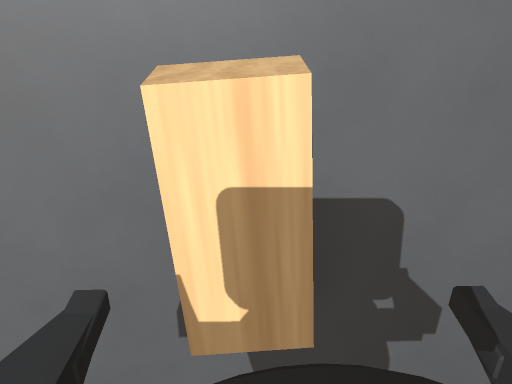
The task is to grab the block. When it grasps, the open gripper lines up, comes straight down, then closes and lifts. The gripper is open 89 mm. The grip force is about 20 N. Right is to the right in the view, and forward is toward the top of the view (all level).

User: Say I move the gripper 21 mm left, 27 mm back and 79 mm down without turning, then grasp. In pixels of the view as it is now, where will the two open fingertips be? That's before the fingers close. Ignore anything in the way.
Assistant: (119, 227) and (317, 226)

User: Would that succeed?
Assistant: Yes.

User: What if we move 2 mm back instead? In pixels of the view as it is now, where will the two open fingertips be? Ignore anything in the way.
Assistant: (110, 305) and (448, 302)

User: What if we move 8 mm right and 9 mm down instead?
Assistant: (148, 276) and (465, 273)

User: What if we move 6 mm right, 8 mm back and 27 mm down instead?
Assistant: (153, 261) and (428, 258)

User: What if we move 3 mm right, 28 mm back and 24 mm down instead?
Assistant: (151, 314) and (413, 311)

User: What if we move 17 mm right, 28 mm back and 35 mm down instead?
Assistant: (196, 294) and (440, 292)

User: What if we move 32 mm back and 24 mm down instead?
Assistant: (142, 324) and (401, 321)
